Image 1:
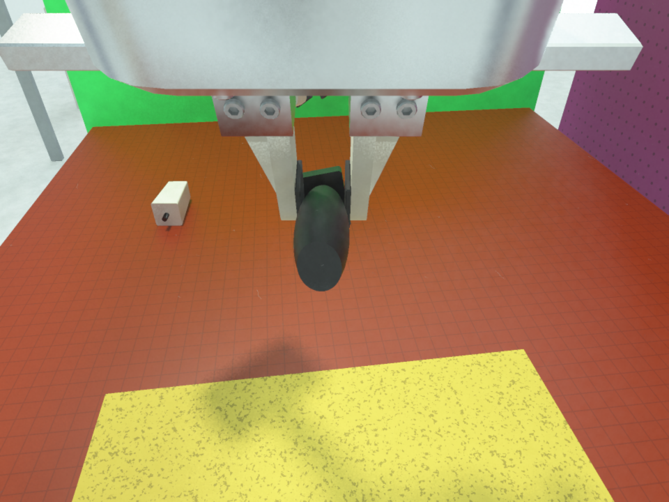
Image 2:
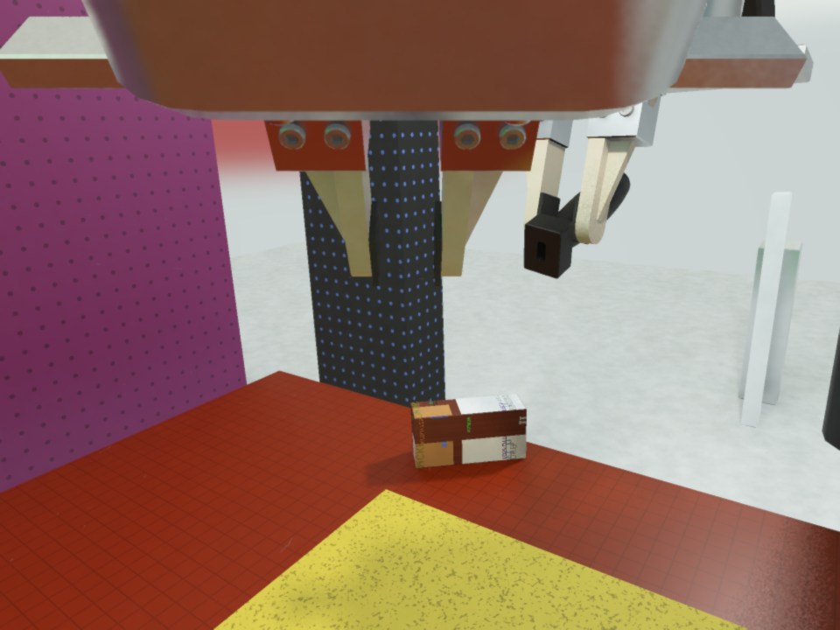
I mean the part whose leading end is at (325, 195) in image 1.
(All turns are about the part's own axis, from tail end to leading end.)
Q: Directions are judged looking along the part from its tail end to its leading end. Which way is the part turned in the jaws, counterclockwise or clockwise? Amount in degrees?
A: 11° counterclockwise
